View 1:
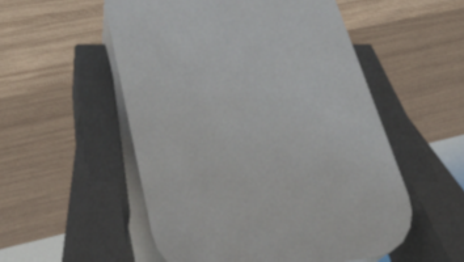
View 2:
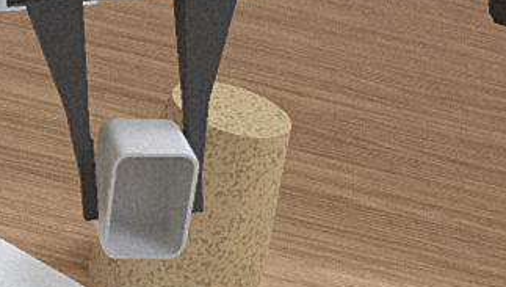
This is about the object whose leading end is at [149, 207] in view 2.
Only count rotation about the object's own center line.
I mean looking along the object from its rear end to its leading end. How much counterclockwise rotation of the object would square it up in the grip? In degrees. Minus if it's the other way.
-7

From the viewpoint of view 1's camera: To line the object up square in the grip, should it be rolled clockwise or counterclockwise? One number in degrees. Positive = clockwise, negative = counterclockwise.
+7

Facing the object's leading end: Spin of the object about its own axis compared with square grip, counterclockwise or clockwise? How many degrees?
7 degrees clockwise

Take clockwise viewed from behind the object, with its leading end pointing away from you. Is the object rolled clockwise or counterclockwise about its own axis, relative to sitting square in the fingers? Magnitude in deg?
7 degrees counterclockwise
